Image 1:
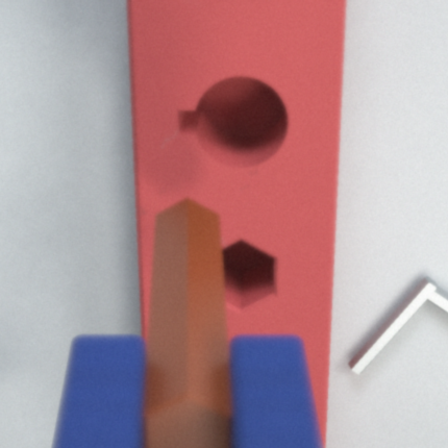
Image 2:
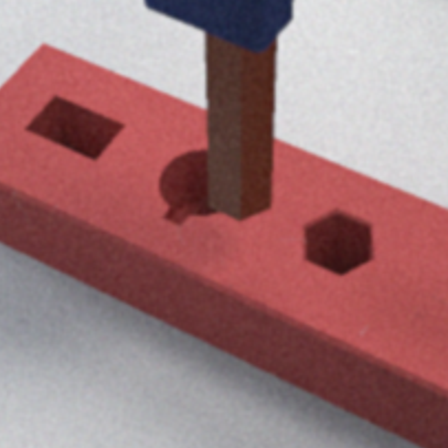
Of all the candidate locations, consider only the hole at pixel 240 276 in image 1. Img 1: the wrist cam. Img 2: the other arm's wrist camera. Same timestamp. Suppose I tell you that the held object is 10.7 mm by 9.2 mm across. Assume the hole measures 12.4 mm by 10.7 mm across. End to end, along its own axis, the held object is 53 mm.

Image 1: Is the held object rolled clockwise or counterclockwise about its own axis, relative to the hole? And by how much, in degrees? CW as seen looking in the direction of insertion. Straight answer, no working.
Clockwise, 1 degree

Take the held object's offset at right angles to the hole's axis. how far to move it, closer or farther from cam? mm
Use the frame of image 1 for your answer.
farther, 12.1 mm

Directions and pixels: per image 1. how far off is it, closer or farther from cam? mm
closer, 12.1 mm

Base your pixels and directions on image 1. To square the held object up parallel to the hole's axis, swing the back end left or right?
Left

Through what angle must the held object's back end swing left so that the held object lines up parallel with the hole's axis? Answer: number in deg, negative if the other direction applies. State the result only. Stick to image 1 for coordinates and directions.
+5
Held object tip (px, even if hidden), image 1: (187, 230)
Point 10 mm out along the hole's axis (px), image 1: (237, 305)
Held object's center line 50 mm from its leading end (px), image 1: (187, 421)
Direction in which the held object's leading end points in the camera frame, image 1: [0.00, -0.47, 0.88]
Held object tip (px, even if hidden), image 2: (240, 196)
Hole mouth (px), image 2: (339, 242)
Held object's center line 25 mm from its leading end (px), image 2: (241, 70)
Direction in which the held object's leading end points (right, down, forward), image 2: [-0.03, 0.65, 0.76]
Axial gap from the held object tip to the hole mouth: 11.9 mm
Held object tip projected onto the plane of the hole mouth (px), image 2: (244, 242)
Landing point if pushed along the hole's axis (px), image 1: (193, 199)
